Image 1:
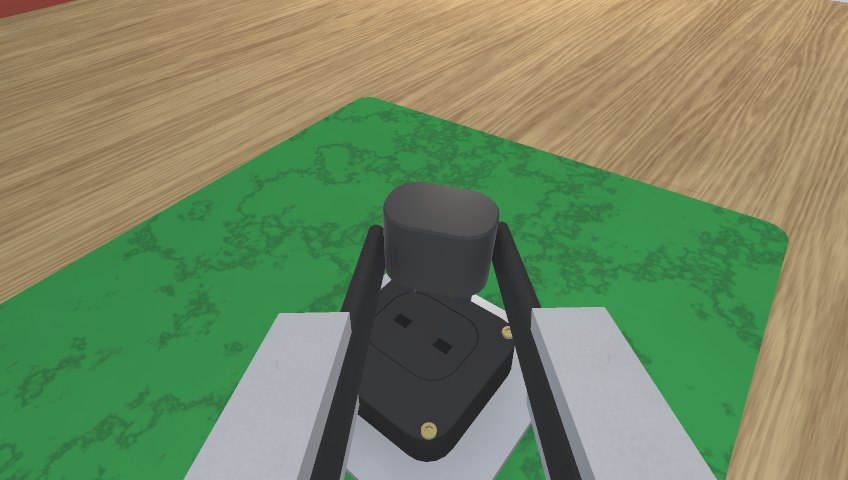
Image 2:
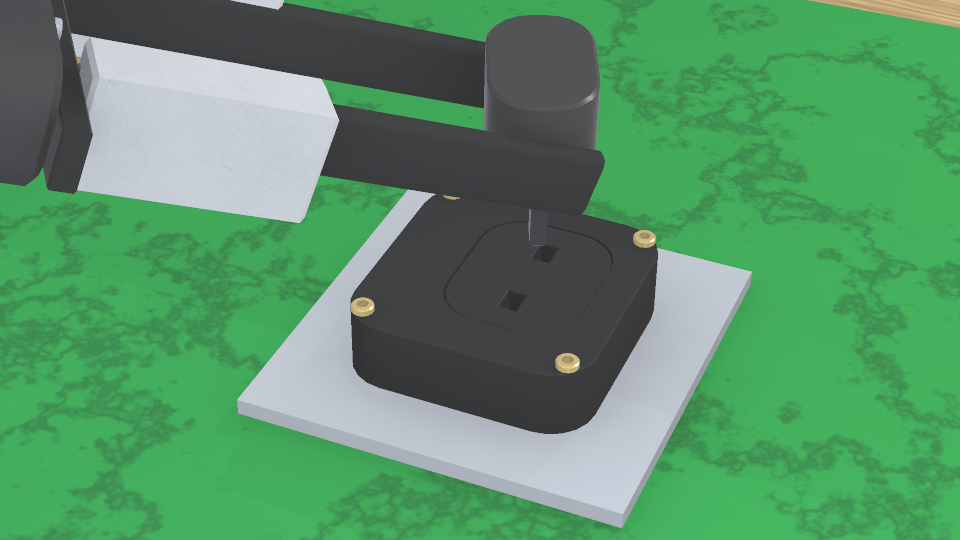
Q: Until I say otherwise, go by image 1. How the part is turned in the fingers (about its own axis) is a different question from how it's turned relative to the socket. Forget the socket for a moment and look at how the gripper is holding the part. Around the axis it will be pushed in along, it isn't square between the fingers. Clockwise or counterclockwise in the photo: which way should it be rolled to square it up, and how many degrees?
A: counterclockwise, 14 degrees
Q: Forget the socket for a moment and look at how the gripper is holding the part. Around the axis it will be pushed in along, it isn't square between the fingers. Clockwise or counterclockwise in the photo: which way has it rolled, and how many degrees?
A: clockwise, 14 degrees
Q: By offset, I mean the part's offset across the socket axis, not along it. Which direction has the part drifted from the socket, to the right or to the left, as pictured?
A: It has drifted to the right.
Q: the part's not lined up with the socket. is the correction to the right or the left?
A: to the left
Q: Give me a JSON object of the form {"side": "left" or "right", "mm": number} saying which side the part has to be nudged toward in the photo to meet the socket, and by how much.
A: {"side": "left", "mm": 6.1}
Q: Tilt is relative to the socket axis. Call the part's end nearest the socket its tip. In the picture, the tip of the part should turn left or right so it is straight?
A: right
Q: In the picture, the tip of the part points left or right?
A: left
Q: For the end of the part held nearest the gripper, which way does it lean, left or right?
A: right
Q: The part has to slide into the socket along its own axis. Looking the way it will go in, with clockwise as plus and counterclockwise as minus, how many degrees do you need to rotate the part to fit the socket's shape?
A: +24°
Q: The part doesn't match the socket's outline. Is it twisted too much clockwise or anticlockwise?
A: anticlockwise
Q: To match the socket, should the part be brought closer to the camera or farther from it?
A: Farther
